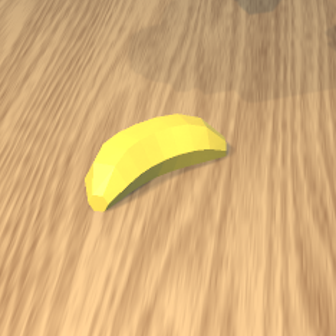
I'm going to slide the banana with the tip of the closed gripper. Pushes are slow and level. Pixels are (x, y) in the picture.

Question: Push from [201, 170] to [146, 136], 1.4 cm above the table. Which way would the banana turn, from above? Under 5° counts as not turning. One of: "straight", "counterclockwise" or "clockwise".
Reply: counterclockwise

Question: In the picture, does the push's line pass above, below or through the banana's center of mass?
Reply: Above it

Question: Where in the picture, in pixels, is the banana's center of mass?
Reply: [150, 154]
